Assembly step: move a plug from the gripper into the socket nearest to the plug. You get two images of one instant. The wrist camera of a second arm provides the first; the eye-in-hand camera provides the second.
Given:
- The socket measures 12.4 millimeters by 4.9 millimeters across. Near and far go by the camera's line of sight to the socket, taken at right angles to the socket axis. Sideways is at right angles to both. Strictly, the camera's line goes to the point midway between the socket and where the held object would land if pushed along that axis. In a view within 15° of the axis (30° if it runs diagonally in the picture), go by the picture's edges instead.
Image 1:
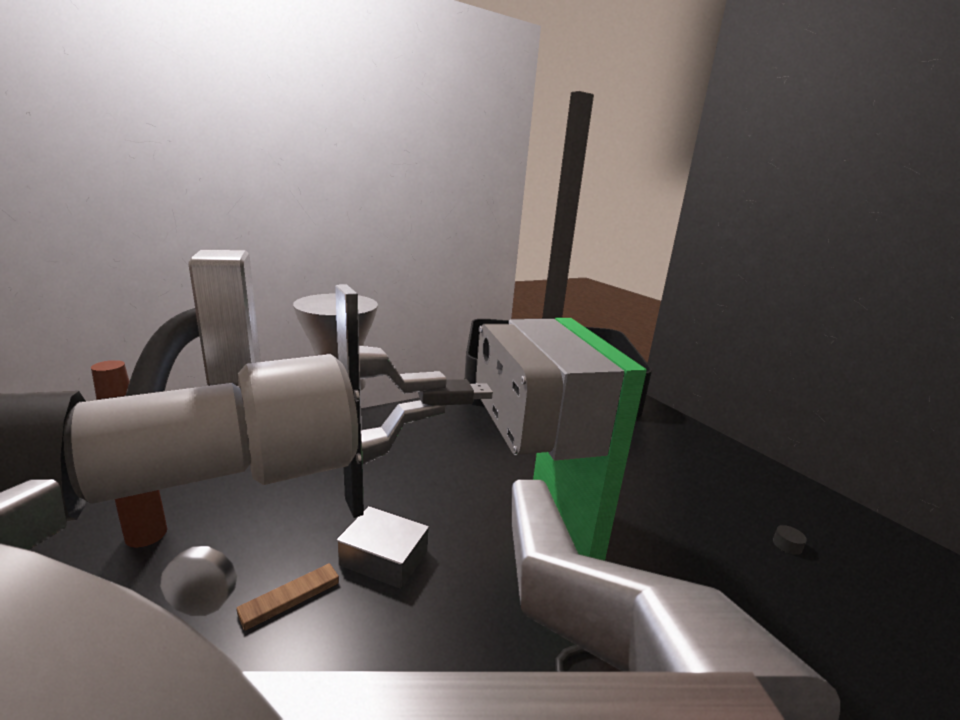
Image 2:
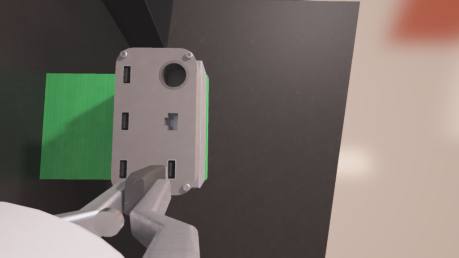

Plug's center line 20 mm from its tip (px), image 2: x=152, y=184
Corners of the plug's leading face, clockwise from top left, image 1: x=487, y=383, x=493, y=391, x=492, y=398, x=486, y=390
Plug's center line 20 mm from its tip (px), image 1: x=456, y=391
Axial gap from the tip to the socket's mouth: 17 mm
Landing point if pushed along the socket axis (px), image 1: x=517, y=389
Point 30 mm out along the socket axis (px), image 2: x=155, y=177
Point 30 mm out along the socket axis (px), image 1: x=467, y=390
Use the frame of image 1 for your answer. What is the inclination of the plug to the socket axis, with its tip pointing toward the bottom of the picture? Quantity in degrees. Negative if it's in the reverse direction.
1
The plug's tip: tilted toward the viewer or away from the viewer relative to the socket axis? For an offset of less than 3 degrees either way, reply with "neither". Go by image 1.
neither
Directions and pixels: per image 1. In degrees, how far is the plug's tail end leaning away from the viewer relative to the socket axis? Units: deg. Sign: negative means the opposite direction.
-2
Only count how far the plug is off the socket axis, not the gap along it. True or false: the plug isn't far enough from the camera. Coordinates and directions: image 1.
True
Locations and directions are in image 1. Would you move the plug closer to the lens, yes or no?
No
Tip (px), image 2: x=163, y=176
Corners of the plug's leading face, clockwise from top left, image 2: x=159, y=166, x=167, y=166, x=167, y=186, x=159, y=187
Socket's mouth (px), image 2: x=171, y=169
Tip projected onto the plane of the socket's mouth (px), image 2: x=171, y=172
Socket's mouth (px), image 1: x=515, y=388
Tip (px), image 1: x=489, y=391
